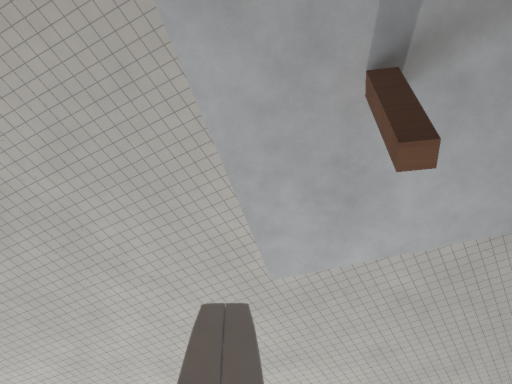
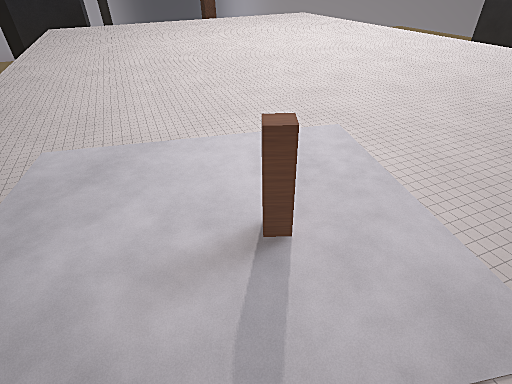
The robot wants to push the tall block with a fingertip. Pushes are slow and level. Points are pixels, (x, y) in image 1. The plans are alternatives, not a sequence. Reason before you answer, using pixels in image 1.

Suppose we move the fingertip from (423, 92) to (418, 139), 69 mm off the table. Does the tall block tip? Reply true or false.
Center of mass: (397, 114)
The push is 69 mm up, and the edge of the base is 11 mm past the center of mass.
Tipping takes table friction over about 0.2, and most tables have more.
Answer: true

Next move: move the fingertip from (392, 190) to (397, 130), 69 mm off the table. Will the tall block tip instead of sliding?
Center of mass: (397, 114)
The push is 69 mm up, and the edge of the base is 10 mm past the center of mass.
Tipping takes table friction over about 0.1, and most tables have more.
Answer: Yes
